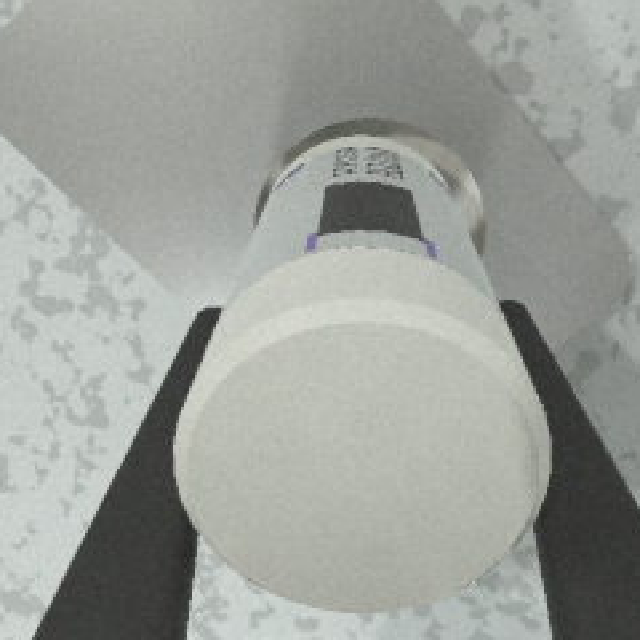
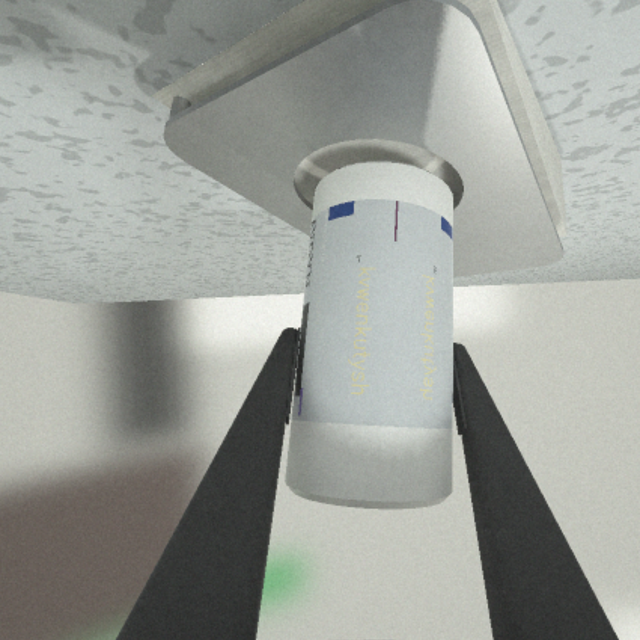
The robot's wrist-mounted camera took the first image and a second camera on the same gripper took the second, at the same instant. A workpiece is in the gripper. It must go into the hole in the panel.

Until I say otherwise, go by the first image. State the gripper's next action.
It's lined up and straight, so guide it straight in.
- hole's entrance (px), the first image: (370, 235)
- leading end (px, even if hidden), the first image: (360, 229)
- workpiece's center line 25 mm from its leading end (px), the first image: (360, 269)
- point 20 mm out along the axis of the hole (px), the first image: (372, 265)
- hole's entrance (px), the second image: (377, 194)
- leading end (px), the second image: (383, 198)
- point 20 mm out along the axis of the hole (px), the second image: (374, 249)
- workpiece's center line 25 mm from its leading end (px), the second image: (380, 267)
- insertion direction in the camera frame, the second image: [0.06, -0.97, 0.25]
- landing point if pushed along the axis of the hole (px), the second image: (383, 197)
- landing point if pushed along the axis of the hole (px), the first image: (360, 229)
